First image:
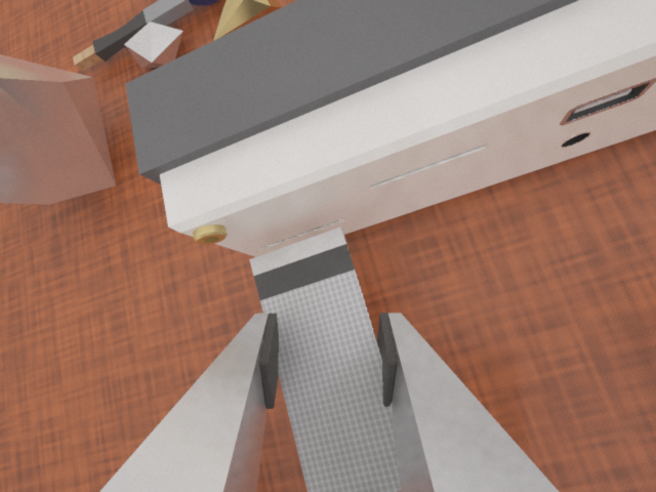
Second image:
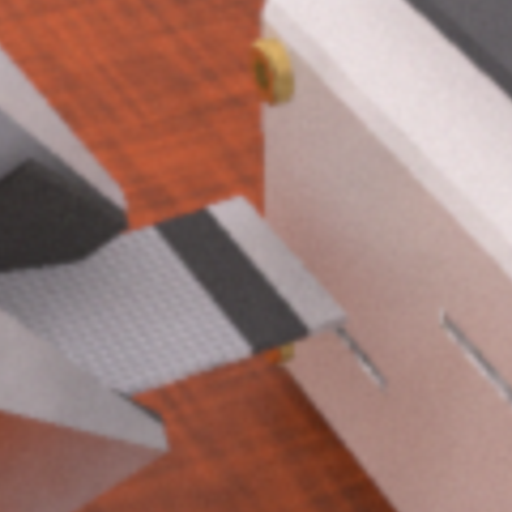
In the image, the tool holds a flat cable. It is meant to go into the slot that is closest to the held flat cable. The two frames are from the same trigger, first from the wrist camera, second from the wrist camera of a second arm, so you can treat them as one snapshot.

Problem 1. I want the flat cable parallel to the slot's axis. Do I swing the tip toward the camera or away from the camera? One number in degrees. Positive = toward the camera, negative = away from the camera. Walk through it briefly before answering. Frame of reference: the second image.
If it were straight, the flat cable would be seen about 69° from end-on
It's seen about 70° from end-on
Its tail end leans 70 - 69 = 1° away from the camera, so its tip points toward the camera
So: -1
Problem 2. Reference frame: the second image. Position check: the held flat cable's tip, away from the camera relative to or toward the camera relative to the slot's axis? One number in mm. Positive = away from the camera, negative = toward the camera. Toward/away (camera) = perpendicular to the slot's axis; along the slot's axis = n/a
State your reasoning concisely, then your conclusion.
The second image: tip at (293, 257), slot at (331, 321)
The first image: tip at (294, 244), slot at (299, 235)
Let g be the gap along the axis, d the offset away from the second image's camera, and s the offset downward in the second image
s ≈ -7.2 mm
In the second image it looks 1.8 mm out along the axis: 0.93 g + 0.36 d + 0.01 s = 1.8
In the first image it looks -1.6 mm across the axis (right is positive): -0.57 d + 0.82 s = -1.6
Solving: g = 4.9 mm, d = -7.6 mm
So: -7.6
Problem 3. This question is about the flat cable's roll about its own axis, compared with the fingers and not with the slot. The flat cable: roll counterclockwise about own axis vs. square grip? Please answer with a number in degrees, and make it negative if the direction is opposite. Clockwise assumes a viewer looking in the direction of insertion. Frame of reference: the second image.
16
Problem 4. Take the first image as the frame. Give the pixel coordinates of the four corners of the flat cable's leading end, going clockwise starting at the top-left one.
(249, 259), (340, 226), (341, 227), (251, 260)
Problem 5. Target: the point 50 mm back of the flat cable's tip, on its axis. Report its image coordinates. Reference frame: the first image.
(359, 475)
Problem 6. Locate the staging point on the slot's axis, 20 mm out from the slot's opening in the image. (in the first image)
(318, 310)
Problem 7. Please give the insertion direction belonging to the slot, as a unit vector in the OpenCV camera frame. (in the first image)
[-0.26, -0.94, 0.24]
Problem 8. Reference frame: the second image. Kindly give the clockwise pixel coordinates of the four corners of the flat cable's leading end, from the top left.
(242, 195), (347, 315), (347, 324), (242, 203)
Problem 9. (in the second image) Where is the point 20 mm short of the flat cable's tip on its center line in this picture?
(105, 318)
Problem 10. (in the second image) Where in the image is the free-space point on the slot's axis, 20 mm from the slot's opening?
(150, 374)
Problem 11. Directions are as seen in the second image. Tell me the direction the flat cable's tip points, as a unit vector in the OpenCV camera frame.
[0.89, -0.30, 0.33]
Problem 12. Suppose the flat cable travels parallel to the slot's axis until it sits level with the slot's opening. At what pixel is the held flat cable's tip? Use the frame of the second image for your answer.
(338, 244)
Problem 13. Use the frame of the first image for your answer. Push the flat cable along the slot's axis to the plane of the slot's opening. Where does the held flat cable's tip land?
(289, 224)
